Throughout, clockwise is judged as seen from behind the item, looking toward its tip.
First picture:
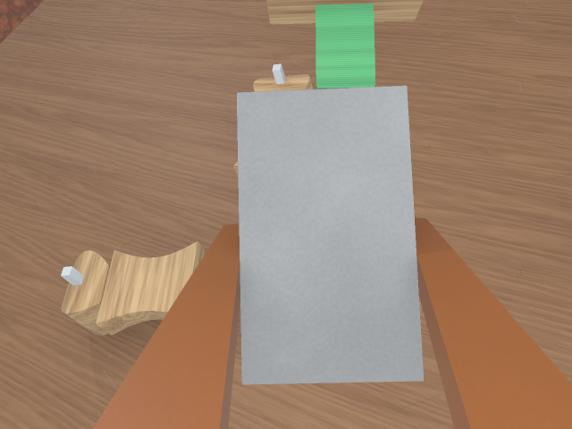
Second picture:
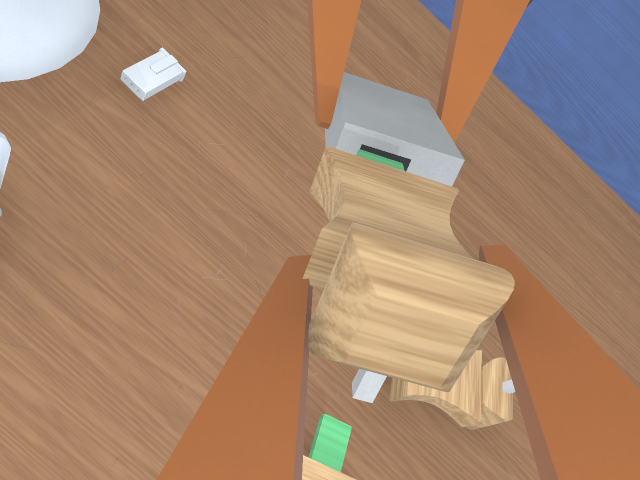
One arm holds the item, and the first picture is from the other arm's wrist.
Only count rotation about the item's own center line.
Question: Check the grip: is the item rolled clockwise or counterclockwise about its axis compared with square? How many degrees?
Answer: clockwise, 24.0 deg
